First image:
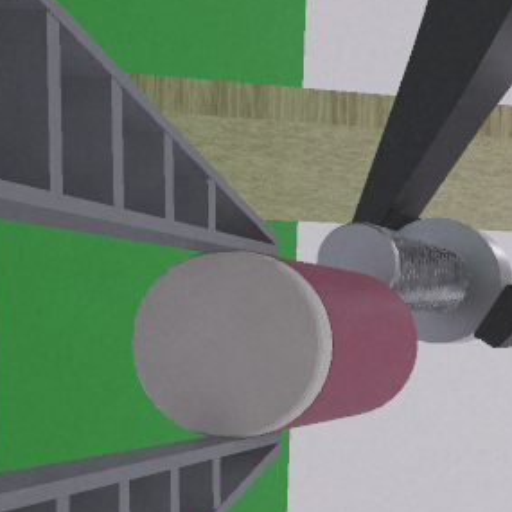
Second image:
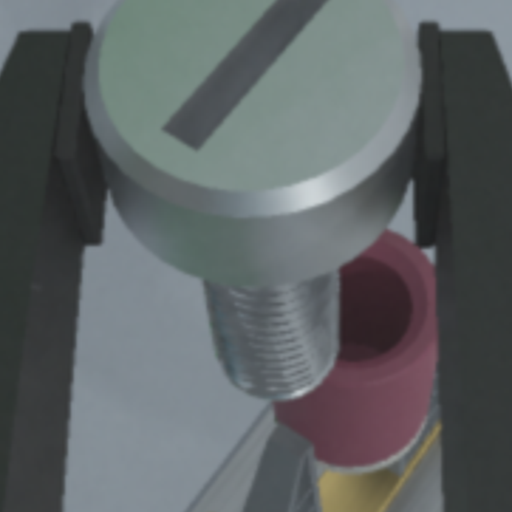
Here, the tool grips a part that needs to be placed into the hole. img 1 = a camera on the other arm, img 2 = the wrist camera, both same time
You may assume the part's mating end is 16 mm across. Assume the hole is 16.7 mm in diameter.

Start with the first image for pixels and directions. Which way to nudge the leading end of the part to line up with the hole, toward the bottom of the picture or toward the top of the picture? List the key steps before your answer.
Tip at (356, 263), hole at (346, 343)
Gap along the axis ≈ 10.1 mm
Pushed straight in, it lands at (333, 258)
Its miss has a component of 83.7 px toward the top of the picture
Scale that way ≈ 5.69 px/mm
Offset = 83.7 / 5.69 = 14.7 mm
=> Down
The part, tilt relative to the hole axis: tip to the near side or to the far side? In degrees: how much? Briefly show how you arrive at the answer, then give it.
Tip at (356, 263)
50 mm back along its center line: (440, 281)
If it were straight, that would be at (440, 281)
The difference has a component of 0.0 px to the far side
At about 4.13 px/mm, that's 0.0 / 4.13 = 0.0 mm
Its back end leans asin(0.0 / 50) = 0° that way
=> 0°
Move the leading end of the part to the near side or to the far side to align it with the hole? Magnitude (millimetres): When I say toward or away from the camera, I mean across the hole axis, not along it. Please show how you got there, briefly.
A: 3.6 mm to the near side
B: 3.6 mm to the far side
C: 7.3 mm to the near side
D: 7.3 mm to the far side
The first image: tip at (356, 263), hole at (346, 343)
The second image: tip at (276, 346), hole at (353, 301)
Let g be the gap along the axis, d the offset away from the first image's camera, and s the offset downward in the first image
s ≈ -14.7 mm
In the first image it looks 2.0 mm out along the axis: 0.38 g - 0.92 d - 0.1 s = 2.0
In the second image it looks -6.2 mm out along the axis: 0.43 g + 0.39 d + 0.81 s = -6.2
Solving: g = 10.0 mm, d = 3.6 mm
=> A
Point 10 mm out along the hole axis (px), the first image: (368, 343)
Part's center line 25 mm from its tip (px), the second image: (268, 257)
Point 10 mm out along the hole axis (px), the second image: (354, 268)
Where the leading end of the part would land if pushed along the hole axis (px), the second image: (279, 376)
